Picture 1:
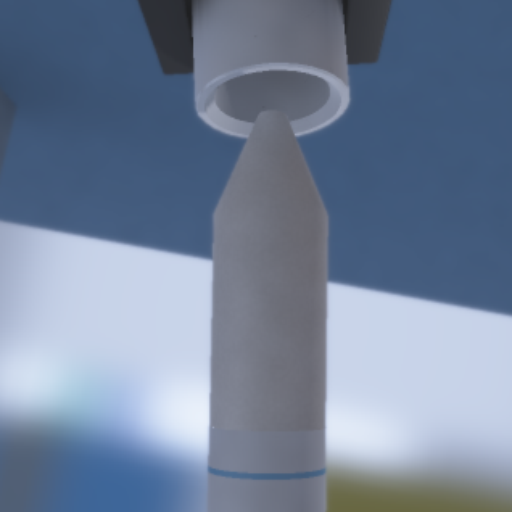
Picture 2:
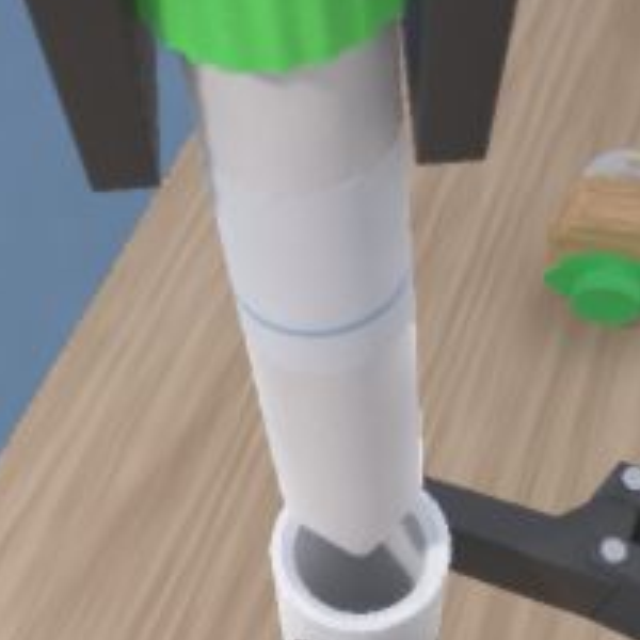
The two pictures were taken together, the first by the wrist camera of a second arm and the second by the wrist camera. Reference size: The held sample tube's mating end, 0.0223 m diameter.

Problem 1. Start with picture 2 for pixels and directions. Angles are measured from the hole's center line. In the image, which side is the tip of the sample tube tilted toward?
Right
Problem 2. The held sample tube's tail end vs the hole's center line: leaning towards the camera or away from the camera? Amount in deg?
6° away
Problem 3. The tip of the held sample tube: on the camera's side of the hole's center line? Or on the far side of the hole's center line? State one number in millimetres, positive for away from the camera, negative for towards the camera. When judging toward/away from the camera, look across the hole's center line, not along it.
0
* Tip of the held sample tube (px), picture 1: (272, 115)
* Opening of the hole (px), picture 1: (272, 106)
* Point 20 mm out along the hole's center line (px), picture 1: (278, 203)
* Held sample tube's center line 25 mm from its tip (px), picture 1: (270, 241)
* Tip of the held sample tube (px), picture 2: (360, 540)
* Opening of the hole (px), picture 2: (360, 546)
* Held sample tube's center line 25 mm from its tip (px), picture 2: (348, 458)
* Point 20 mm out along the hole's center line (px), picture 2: (360, 493)
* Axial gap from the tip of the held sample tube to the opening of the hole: 2 mm
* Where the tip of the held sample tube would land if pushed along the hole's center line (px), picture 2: (360, 545)
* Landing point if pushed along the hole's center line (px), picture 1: (272, 106)
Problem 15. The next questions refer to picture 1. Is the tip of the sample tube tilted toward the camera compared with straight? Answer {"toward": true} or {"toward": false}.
{"toward": true}
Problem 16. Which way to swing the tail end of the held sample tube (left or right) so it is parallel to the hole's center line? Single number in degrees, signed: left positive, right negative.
-4
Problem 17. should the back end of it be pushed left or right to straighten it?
right
